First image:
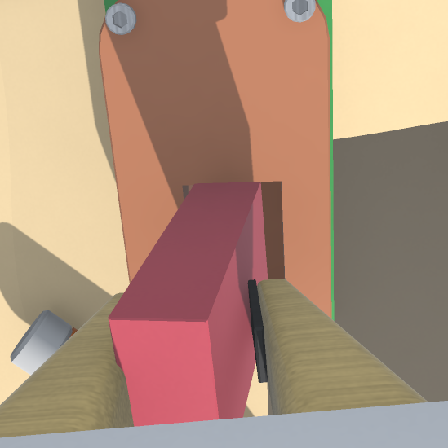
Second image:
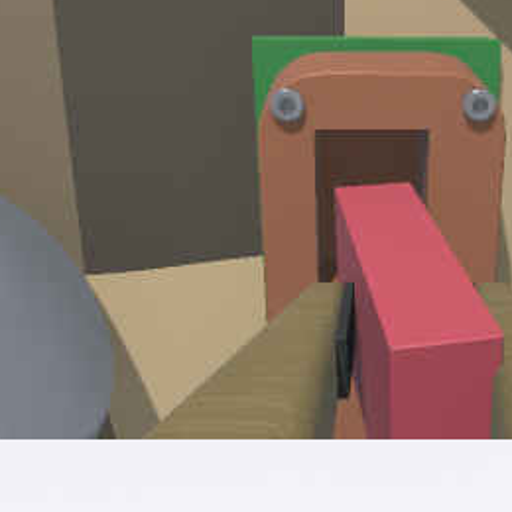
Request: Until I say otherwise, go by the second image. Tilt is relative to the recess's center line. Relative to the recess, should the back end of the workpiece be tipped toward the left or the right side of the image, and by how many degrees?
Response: Toward the left side, 6.7 degrees

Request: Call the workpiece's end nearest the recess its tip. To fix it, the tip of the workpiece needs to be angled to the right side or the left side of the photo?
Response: It needs to be angled to the right side.

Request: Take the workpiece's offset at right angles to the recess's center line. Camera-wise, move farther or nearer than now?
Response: Nearer

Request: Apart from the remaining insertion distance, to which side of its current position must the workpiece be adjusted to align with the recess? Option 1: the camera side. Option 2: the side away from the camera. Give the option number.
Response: 1

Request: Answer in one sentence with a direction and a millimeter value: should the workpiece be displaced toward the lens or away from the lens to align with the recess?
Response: It should be displaced 5.3 mm toward the lens.
